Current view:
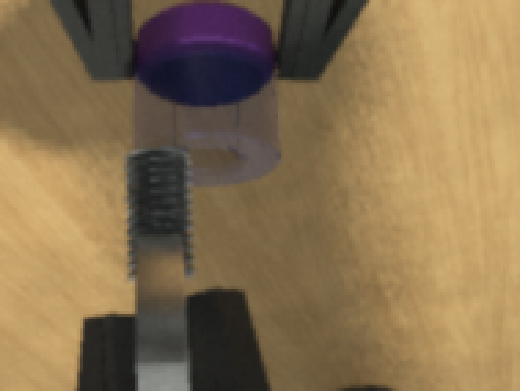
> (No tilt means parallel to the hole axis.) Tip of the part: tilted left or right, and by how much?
Left by 2.1°
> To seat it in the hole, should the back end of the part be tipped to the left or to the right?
left
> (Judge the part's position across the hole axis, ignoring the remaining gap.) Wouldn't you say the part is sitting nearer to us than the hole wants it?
Yes
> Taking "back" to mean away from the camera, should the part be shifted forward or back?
back
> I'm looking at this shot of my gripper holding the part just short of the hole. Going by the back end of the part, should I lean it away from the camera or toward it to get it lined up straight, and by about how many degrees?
Toward the camera, 5.0°
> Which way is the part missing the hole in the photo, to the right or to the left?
It's missing it to the left.
